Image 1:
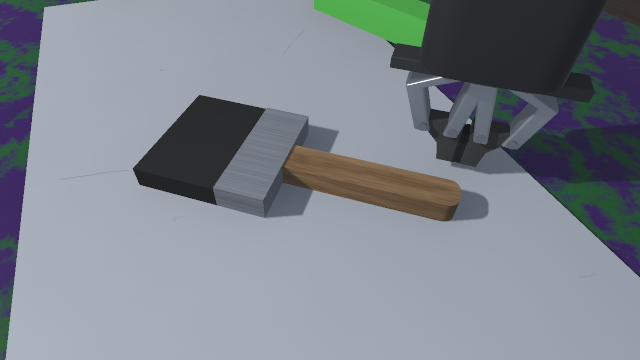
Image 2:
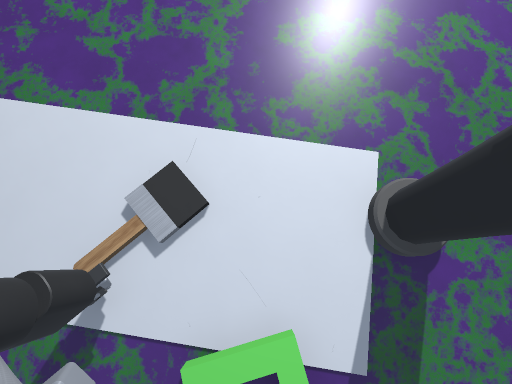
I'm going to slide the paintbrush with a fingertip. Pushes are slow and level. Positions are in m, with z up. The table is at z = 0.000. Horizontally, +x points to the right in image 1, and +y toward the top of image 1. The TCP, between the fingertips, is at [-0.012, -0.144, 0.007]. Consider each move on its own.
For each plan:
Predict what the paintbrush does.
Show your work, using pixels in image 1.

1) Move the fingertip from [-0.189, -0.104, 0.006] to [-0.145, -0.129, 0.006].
Center of mass: [270, 159]
Path: [154, 109] to [218, 137]
The line of the push goes through the center of mass.
That leaves almost no lever to turn it.
Answer: It slides along with almost no turn.

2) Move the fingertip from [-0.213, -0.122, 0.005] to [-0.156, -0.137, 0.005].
Center of mass: [270, 159]
Path: [104, 127] to [197, 146]
Looking along the push, its line passes 0.001 m right of the center of mass.
That leaves almost no lever to turn it.
Answer: It slides along with almost no turn.

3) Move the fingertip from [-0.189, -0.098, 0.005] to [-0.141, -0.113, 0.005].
Center of mass: [270, 159]
Path: [155, 104] to [229, 120]
Looking along the push, its line passes 0.025 m left of the center of mass.
Pushing on the left turns it clockwise.
Answer: It slides, and turns clockwise by about 10° (seen from above).

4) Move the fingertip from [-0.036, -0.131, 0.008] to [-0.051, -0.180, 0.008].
Center of mass: [270, 159]
Path: [409, 138] to [392, 204]
Looking along the push, its line passes 0.069 m left of the center of mass.
Pushing on the left turns it clockwise.
Answer: It slides, and turns clockwise by about 15° (seen from above).

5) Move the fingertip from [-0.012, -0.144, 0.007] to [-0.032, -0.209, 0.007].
Center of mass: [270, 159]
Path: [456, 156] to [444, 256]
Looking along the push, its line passes 0.096 m left of the center of mass.
Pushing on the left turns it clockwise.
Answer: It slides, and turns clockwise by about 25° (seen from above).

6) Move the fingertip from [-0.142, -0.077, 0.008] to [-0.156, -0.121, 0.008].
Center of mass: [270, 159]
Path: [236, 83] to [202, 125]
Looking along the push, its line passes 0.048 m right of the center of mass.
Pushing on the right turns it counterclockwise.
Answer: It slides, and turns counterclockwise by about 15° (seen from above).

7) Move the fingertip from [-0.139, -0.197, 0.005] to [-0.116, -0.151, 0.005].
Center of mass: [270, 159]
Path: [206, 234] to [265, 164]
The line of the push goes through the center of mass.
That leaves almost no lever to turn it.
Answer: It slides along with almost no turn.

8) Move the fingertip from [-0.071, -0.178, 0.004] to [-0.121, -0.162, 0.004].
Center of mass: [270, 159]
Path: [352, 205] to [253, 181]
Looking along the push, its line passes 0.017 m left of the center of mass.
Pushing on the left turns it clockwise.
Answer: It slides, and turns clockwise by about 10° (seen from above).
